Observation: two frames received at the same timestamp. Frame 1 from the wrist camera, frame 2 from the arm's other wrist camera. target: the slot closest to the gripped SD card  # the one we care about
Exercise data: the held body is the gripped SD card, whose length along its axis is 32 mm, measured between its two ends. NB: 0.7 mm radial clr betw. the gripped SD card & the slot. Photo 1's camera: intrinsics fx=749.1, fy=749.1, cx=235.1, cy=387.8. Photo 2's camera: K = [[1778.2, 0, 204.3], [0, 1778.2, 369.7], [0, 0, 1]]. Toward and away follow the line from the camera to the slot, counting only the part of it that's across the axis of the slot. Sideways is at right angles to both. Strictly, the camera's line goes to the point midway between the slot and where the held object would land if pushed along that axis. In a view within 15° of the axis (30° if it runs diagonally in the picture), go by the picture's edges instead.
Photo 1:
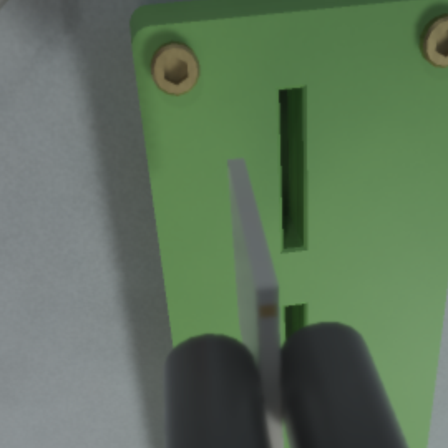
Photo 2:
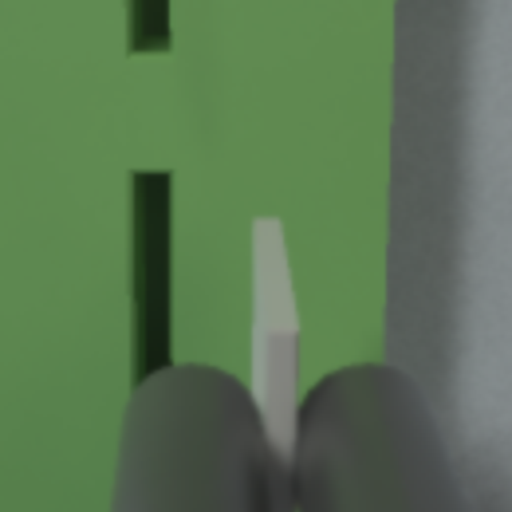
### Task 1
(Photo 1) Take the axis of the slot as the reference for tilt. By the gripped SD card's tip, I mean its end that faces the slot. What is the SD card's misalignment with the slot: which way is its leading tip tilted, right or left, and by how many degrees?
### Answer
Right, 2 degrees
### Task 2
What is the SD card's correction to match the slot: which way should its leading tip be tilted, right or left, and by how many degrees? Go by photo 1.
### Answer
Left, 2 degrees
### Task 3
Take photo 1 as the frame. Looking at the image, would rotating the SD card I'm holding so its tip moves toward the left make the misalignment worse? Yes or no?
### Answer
No
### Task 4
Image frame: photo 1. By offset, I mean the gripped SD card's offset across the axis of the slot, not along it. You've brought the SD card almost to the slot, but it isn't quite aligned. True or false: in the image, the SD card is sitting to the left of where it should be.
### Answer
True
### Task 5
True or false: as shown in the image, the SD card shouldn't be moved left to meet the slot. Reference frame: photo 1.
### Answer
True
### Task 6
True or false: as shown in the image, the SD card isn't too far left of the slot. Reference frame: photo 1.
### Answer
False
